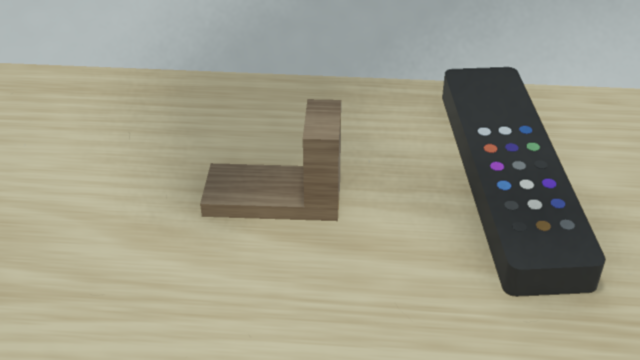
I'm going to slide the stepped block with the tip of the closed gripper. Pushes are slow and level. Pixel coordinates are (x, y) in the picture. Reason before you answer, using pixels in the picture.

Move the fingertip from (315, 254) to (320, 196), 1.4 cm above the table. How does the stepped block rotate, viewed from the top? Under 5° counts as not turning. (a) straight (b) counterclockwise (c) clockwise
Center of mass: (299, 171)
Looking along the push, its line passes 1.2 cm right of the center of mass.
Pushing on the right turns it counterclockwise.
Answer: b
